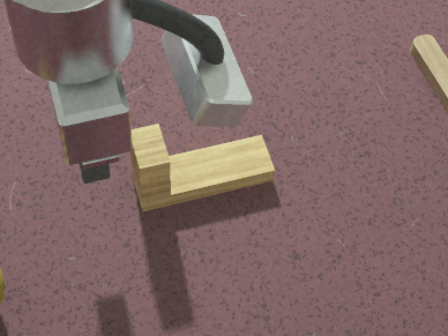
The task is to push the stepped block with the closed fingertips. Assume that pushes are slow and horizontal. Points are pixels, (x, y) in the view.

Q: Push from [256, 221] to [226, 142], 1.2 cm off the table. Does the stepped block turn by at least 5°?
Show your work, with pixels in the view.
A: In the view, it goes mostly up.
The center of mass is at [182, 169]. Projected to the push's height, it's at [182, 174].
The push's line passes right of the center of mass.
Pushing up, right of the center of mass, turns it counterclockwise.
Answer: Yes.
